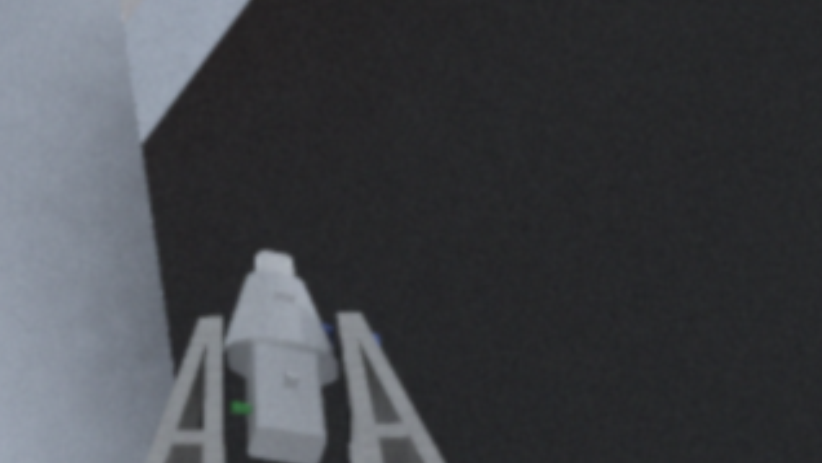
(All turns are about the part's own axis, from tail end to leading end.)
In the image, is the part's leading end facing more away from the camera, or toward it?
Away
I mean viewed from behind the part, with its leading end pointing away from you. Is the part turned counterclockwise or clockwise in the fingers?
Clockwise
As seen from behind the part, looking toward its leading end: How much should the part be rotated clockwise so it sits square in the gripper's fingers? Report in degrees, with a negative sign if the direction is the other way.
-15
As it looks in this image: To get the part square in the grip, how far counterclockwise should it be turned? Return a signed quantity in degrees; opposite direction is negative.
15
